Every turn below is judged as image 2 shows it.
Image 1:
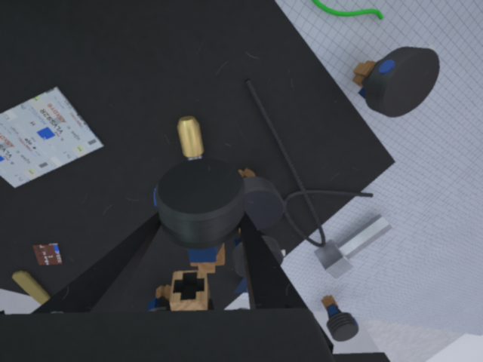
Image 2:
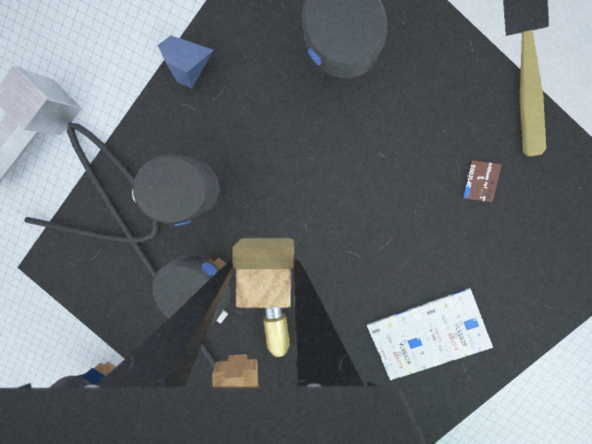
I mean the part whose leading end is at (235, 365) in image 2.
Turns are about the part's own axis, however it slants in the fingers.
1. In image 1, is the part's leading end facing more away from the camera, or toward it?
away
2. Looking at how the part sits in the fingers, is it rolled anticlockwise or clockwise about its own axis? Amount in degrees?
0.0°
